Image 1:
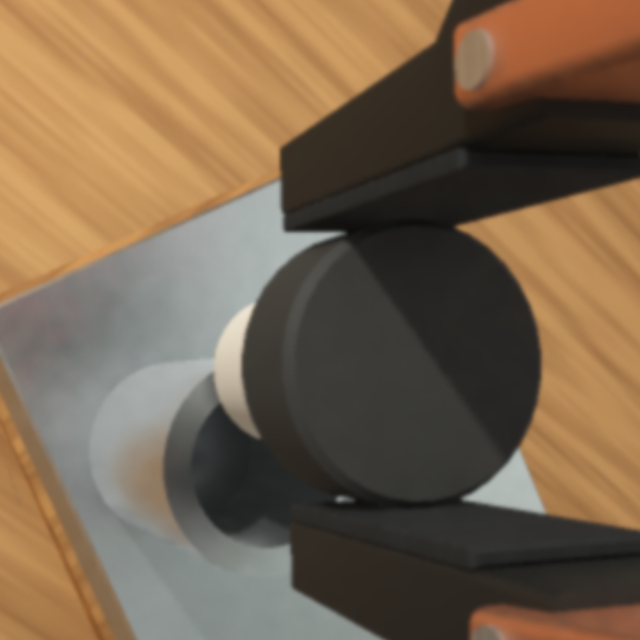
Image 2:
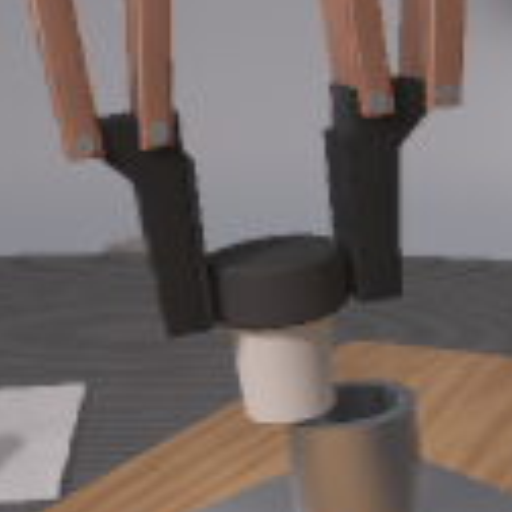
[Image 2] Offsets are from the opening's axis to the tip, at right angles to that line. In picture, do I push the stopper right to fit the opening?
Yes

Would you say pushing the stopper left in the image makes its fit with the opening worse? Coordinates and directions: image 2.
Yes

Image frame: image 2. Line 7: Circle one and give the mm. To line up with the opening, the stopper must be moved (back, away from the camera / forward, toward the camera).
Back, away from the camera, 0.8 mm

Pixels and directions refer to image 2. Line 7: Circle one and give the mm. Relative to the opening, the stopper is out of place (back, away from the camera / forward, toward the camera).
Forward, toward the camera, 0.8 mm

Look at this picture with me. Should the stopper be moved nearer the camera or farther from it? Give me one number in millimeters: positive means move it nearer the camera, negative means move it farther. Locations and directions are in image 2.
-0.8 mm
